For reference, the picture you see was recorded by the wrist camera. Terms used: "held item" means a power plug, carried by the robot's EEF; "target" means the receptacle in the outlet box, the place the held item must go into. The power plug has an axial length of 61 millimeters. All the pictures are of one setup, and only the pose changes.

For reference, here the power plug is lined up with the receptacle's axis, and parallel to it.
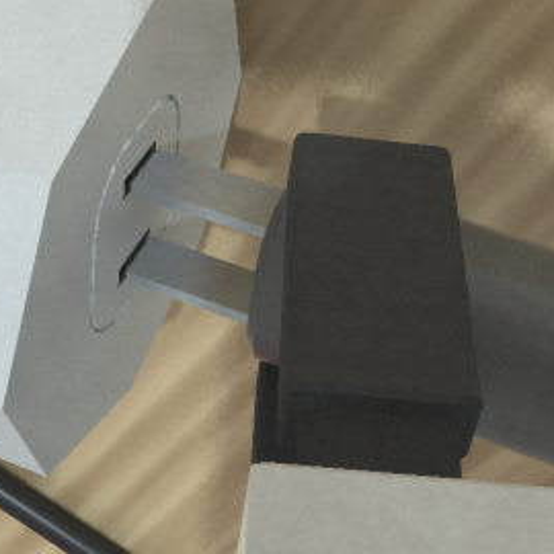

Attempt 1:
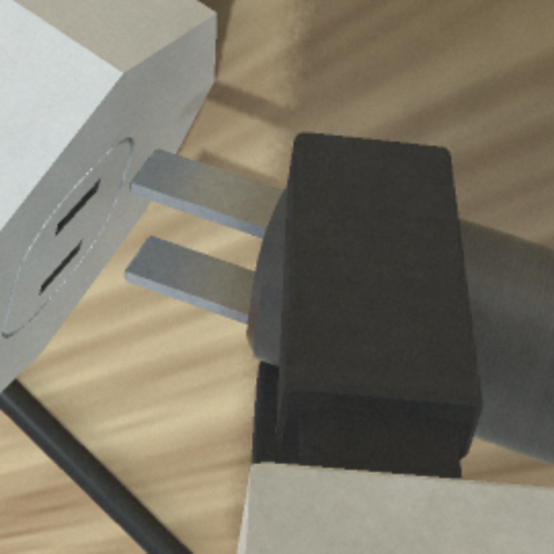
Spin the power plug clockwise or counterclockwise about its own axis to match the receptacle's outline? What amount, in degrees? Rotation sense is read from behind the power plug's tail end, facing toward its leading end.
counterclockwise, 9°

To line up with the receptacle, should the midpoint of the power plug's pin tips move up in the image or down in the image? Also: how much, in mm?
down, 6.2 mm

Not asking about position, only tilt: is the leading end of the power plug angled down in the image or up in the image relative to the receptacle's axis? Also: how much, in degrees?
down, 14°

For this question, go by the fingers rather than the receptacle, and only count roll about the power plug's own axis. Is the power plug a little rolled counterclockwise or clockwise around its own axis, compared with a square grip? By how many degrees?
0°

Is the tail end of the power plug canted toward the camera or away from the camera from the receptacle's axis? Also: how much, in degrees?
toward, 8°
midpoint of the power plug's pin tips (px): (138, 214)
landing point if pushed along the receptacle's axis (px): (100, 188)

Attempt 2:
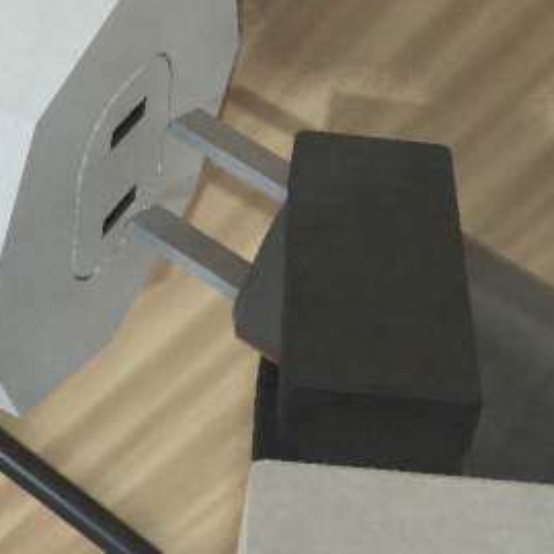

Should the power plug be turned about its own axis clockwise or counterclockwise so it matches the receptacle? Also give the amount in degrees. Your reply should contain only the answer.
counterclockwise, 19°

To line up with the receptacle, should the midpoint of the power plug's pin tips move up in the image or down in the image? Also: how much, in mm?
down, 1.5 mm

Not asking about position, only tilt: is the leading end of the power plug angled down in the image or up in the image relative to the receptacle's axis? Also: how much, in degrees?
up, 9°

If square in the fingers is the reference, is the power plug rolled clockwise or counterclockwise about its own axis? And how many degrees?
clockwise, 20°

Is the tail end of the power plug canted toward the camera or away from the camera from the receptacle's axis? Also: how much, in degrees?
toward, 1°

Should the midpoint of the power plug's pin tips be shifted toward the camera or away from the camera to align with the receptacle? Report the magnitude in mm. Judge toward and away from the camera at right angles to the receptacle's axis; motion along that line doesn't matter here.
away, 0.6 mm
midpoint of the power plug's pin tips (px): (159, 167)
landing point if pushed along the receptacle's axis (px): (127, 154)

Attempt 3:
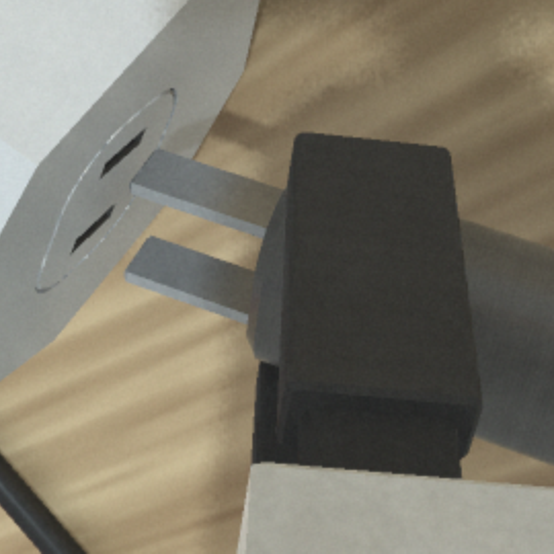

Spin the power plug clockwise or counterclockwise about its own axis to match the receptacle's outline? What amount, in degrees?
0°

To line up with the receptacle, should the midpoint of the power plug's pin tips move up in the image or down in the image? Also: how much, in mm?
up, 0.1 mm

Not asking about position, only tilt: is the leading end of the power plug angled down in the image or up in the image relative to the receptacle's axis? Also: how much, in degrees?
down, 16°

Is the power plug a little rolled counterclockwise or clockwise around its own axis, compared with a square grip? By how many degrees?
0°

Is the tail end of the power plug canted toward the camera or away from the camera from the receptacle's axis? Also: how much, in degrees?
toward, 6°

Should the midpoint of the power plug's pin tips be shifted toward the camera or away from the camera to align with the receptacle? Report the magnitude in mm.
toward, 0.1 mm
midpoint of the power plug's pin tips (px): (138, 214)
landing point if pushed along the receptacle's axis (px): (107, 192)

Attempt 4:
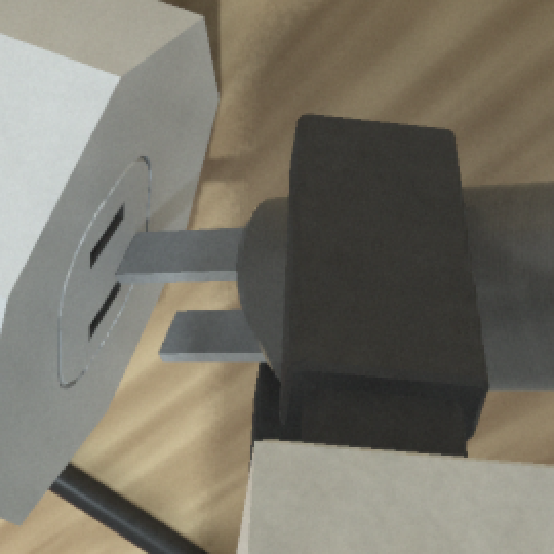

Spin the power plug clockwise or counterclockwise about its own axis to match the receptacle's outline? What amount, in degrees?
counterclockwise, 1°

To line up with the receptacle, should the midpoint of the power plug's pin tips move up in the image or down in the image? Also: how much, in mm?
up, 1.0 mm

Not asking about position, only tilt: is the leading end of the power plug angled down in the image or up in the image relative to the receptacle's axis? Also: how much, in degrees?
down, 19°

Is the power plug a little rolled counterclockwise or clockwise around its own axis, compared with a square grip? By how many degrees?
counterclockwise, 6°

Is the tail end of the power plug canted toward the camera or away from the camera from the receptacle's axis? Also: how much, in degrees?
toward, 20°

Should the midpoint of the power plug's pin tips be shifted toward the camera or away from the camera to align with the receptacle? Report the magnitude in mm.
toward, 7.6 mm
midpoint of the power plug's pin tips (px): (146, 298)
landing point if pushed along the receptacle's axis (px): (119, 287)
